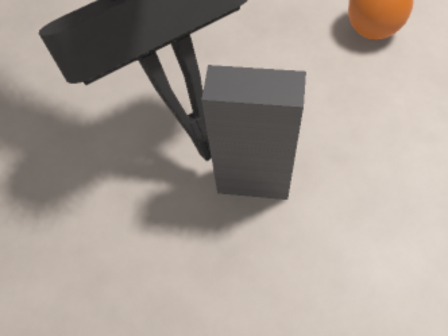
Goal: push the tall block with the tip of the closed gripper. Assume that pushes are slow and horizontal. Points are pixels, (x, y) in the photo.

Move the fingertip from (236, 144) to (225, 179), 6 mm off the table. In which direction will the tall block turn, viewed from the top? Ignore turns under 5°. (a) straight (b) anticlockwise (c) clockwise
b

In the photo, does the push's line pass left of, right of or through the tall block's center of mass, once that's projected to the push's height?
Left of it
